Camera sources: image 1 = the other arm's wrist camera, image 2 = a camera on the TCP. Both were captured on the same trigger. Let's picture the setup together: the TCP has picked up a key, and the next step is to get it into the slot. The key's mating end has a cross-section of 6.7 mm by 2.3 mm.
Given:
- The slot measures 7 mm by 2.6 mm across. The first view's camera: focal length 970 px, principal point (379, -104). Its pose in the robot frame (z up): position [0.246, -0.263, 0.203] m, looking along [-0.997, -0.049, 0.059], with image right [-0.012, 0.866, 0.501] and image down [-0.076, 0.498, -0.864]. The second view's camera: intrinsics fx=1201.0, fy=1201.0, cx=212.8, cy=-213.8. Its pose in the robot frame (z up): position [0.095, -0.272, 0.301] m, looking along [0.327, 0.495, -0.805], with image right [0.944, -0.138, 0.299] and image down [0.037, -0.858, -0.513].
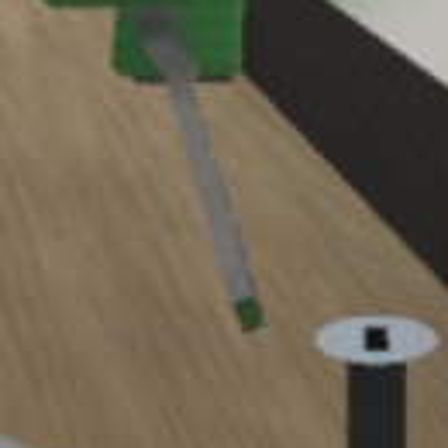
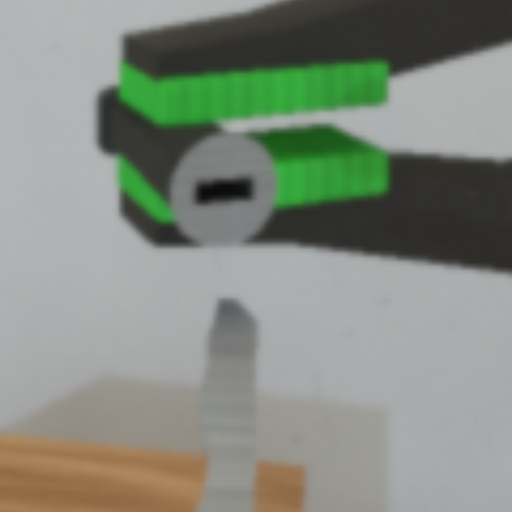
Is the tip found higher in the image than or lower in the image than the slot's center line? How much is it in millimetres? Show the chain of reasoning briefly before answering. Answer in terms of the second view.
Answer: Tip at (227, 306), slot at (224, 190)
Gap along the axis ≈ 1.0 mm
Pushed straight in, it lands at (224, 303)
Its miss has a component of 112.6 px down in the image
Scale that way ≈ 8.98 px/mm
Offset = 112.6 / 8.98 = 12.5 mm
=> 12.5 mm lower
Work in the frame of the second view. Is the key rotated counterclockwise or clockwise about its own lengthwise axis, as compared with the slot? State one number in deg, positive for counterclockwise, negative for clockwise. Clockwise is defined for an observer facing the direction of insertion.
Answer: 4
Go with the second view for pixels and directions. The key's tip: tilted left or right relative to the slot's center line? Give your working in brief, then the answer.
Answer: Tip at (227, 306)
20 mm back along its center line: (219, 463)
If it were straight, that would be at (298, 389)
The difference has a component of 69.6 px left
At about 9.93 px/mm, that's 69.6 / 9.93 = 7.0 mm
Its rear end leans asin(7.0 / 20) = 20° that way, so its tip points right
=> right
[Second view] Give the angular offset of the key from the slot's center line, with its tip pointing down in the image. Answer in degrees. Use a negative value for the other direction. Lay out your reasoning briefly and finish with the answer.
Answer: Tip at (227, 306)
20 mm back along its center line: (219, 463)
If it were straight, that would be at (298, 389)
The difference has a component of 74.9 px down in the image
At about 10.56 px/mm, that's 74.9 / 10.56 = 7.1 mm
Its rear end leans asin(7.1 / 20) = 21° that way, so its tip points up in the image
=> -21
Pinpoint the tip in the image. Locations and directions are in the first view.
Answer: (255, 330)
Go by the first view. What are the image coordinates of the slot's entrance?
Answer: (376, 338)
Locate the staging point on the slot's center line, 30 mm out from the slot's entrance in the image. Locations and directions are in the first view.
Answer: (375, 48)
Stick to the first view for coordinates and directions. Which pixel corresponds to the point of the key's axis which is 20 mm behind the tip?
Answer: (200, 148)
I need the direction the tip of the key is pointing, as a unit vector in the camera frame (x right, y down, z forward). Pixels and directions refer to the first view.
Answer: [0.36, 0.84, -0.41]
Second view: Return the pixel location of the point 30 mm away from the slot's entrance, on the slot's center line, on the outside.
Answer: (338, 293)
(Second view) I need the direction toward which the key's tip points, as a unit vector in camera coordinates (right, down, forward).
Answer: [0.05, -0.34, 0.94]
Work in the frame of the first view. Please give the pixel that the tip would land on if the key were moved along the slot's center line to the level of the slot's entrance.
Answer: (255, 339)
